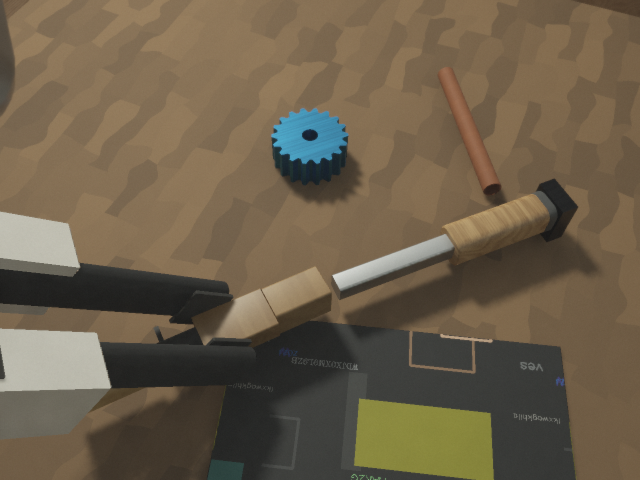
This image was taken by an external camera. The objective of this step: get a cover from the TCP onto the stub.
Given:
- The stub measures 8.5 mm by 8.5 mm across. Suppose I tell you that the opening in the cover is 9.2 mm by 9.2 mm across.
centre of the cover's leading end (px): (323,288)
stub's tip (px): (335,287)
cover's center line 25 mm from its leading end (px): (266,313)
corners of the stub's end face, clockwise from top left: (331,274), (340,290), (339,301), (331,284)
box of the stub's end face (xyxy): [331, 274, 340, 301]
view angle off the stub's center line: 76°
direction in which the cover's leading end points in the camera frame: [0.89, -0.37, 0.28]
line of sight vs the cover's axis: 75°
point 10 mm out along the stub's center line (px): (313,296)
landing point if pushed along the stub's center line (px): (335,283)
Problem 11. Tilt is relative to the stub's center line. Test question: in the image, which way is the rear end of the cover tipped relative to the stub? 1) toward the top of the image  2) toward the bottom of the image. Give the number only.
2
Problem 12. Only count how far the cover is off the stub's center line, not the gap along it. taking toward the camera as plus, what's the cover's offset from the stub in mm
+2.8 mm
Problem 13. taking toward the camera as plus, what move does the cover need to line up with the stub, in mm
-2.8 mm
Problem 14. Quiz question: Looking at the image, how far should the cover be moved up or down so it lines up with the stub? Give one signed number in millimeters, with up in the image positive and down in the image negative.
-1.4 mm
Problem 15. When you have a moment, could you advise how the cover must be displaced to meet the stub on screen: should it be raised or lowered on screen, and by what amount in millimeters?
Lowered, 1.4 mm
